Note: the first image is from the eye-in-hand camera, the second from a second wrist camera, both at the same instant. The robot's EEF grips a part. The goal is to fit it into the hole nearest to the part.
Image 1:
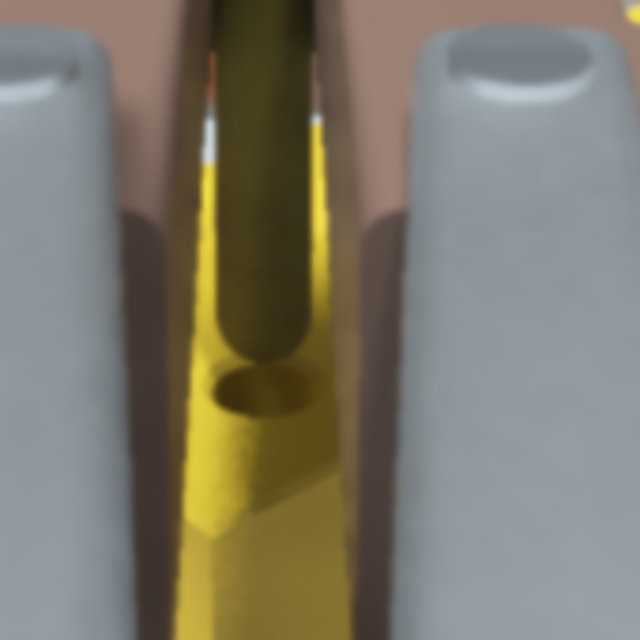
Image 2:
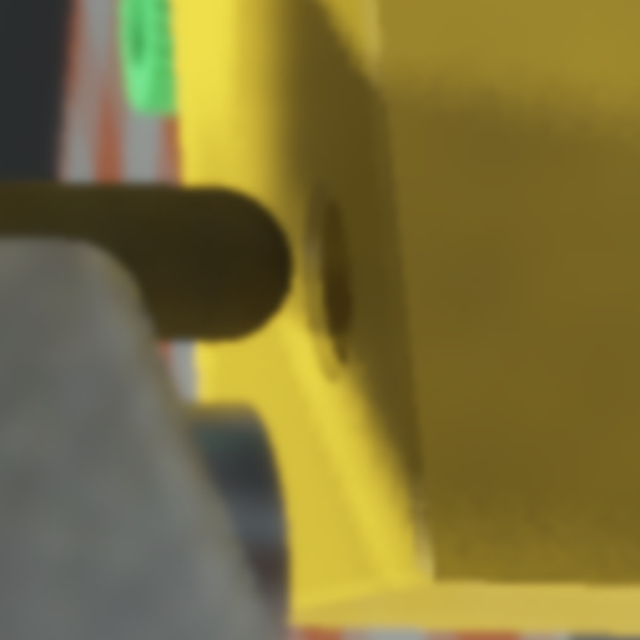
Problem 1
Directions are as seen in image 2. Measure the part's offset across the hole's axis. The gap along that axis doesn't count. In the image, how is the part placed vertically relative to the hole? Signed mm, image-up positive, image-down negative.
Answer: +1 mm
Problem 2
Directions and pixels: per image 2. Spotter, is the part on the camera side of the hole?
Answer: No
